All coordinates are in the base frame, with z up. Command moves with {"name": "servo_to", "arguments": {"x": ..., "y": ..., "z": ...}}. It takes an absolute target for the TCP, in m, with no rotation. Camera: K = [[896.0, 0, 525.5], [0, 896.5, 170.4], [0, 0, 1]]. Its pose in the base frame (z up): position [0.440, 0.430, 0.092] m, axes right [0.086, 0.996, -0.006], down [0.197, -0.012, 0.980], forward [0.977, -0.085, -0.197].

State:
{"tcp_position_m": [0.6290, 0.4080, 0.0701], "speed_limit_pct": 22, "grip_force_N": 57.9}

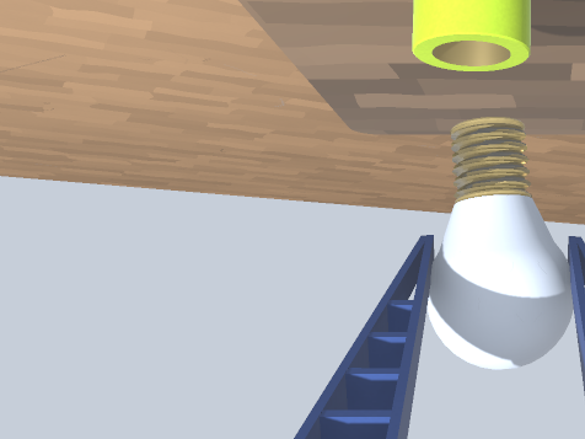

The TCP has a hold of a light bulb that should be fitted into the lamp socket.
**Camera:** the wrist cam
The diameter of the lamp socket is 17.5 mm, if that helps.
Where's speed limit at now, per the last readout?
22%
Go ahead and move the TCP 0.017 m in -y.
{"name": "servo_to", "arguments": {"x": 0.6290, "y": 0.3910, "z": 0.0701}}
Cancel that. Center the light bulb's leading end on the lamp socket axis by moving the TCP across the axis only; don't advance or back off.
{"name": "servo_to", "arguments": {"x": 0.6283, "y": 0.4042, "z": 0.0701}}
